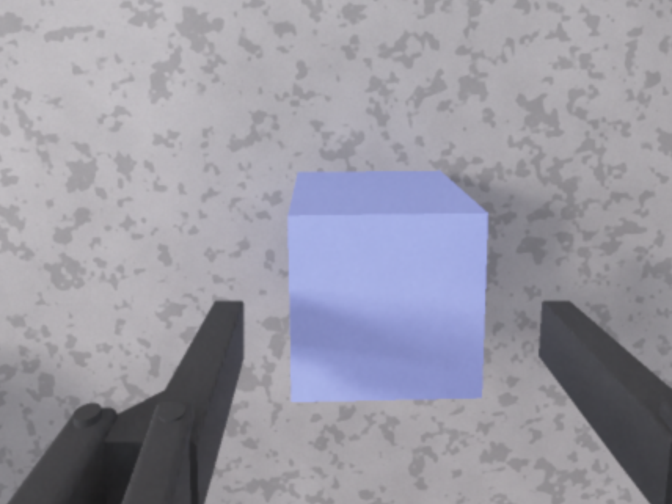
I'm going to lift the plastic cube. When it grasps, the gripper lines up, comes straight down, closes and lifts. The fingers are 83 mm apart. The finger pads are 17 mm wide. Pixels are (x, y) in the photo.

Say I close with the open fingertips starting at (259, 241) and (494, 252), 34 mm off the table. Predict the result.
It's held firmly, and lifts cleanly.
